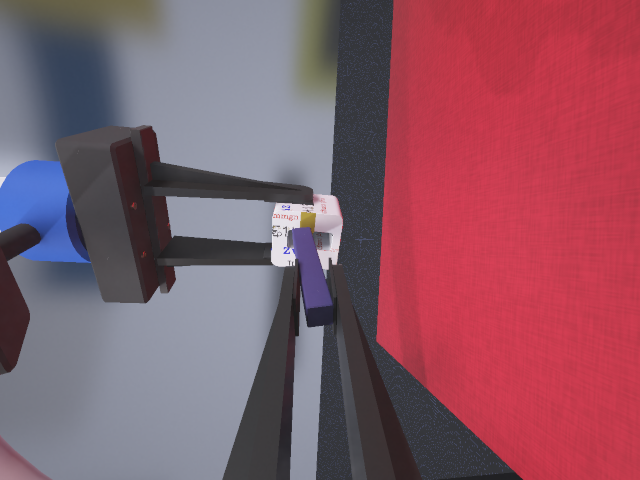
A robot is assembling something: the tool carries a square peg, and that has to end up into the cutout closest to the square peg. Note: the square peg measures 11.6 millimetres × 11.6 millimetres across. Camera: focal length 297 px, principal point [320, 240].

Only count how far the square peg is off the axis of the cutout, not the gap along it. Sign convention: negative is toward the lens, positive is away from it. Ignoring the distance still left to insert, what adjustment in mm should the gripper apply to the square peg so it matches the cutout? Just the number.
4.9
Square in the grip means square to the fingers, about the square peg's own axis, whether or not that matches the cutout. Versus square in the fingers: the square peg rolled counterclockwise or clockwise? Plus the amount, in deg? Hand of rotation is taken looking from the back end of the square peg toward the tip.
0°
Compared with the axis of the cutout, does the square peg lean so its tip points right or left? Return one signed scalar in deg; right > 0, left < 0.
-7
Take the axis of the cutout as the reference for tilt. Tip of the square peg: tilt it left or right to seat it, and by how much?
Right by 7°
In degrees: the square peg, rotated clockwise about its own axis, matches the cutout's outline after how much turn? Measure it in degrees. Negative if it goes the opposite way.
7
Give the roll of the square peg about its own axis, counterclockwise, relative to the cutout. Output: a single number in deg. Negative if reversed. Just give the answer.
7
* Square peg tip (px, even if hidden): [301, 235]
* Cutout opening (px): [297, 239]
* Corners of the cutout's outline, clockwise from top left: [287, 229], [308, 231], [306, 249], [287, 247]
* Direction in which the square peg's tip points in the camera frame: [-0.16, -0.47, 0.87]
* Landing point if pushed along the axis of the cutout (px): [301, 233]
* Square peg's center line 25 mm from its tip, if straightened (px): [300, 255]
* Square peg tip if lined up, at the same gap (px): [297, 242]
